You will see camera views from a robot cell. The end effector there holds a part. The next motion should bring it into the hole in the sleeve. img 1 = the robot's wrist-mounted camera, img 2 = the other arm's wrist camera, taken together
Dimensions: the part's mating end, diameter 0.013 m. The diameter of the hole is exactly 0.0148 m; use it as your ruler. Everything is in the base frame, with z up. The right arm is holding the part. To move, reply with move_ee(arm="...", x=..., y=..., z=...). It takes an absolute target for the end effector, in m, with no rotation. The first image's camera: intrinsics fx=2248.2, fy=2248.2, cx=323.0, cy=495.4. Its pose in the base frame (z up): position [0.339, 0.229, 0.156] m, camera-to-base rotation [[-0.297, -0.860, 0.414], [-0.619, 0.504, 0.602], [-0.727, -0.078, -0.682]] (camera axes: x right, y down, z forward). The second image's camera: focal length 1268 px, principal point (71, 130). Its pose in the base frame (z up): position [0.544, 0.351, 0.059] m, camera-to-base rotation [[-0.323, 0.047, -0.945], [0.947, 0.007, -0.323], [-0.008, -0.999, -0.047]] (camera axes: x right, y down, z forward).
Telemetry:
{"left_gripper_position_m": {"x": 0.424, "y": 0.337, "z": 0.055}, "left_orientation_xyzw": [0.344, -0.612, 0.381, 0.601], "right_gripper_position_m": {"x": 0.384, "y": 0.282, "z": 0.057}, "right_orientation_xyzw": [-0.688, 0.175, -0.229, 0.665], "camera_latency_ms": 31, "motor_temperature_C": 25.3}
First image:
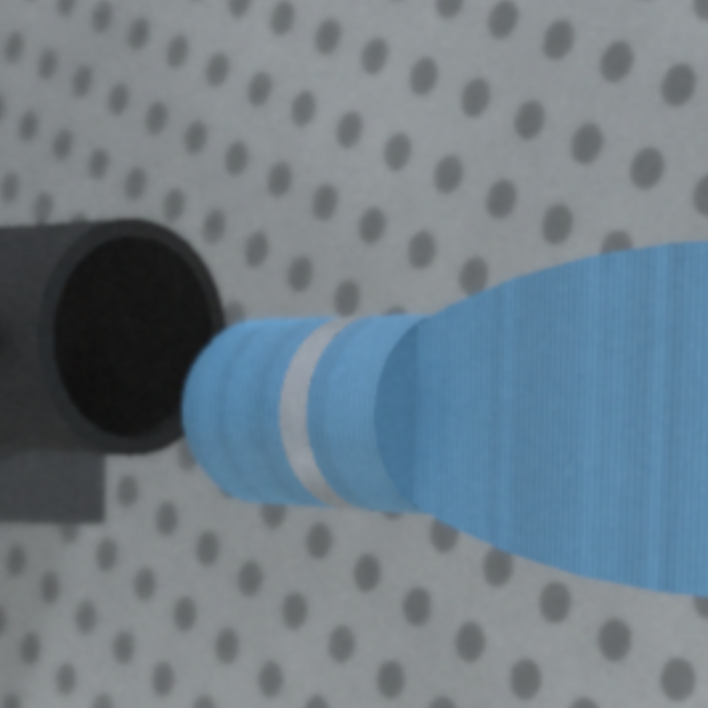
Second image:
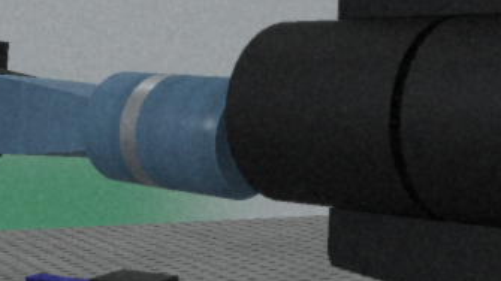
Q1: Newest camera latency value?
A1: 31 ms
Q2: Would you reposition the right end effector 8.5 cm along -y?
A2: move_ee(arm="right", x=0.384, y=0.197, z=0.057)
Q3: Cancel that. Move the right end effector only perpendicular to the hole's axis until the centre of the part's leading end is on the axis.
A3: move_ee(arm="right", x=0.388, y=0.279, z=0.060)
